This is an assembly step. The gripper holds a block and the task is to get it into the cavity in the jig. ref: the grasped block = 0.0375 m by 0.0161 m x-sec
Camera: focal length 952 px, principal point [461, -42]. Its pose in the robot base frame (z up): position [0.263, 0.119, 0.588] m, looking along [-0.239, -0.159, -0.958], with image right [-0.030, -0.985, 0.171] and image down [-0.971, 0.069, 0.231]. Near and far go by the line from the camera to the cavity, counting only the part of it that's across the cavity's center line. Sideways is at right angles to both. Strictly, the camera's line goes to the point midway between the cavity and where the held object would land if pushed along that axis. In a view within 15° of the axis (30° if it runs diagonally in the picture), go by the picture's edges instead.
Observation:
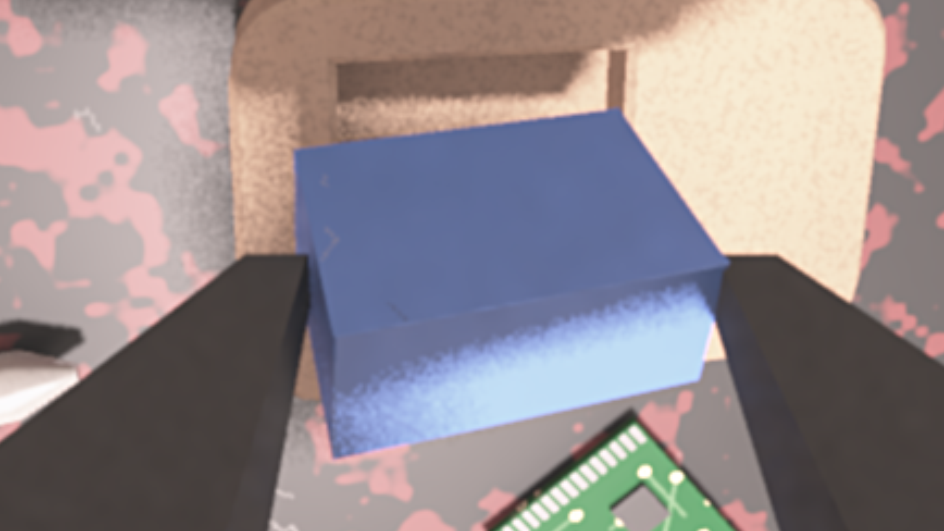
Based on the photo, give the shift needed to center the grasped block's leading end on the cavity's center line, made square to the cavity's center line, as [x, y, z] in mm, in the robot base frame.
[1.2, -6.0, 0.0]
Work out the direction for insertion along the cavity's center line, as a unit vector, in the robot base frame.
[0.00, 0.00, -1.00]
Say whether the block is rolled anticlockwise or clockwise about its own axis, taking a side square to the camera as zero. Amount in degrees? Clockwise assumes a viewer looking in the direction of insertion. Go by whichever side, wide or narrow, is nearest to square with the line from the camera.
21° clockwise
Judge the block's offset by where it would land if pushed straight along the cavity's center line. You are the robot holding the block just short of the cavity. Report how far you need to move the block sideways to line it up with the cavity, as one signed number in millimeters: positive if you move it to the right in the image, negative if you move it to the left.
+6.1 mm
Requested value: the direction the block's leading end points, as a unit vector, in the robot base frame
[0.25, 0.11, -0.96]
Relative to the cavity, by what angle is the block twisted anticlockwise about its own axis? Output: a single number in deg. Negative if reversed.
0
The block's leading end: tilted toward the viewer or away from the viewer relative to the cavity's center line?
Toward
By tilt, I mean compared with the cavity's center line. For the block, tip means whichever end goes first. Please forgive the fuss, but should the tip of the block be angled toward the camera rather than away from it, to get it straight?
No
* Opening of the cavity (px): [486, 120]
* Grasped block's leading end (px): [459, 182]
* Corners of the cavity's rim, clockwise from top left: [336, 66], [630, 51], [624, 169], [339, 189]
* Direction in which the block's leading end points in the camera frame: [-0.28, -0.46, 0.84]
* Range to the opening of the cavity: 12.5 cm
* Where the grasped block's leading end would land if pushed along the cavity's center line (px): [440, 133]
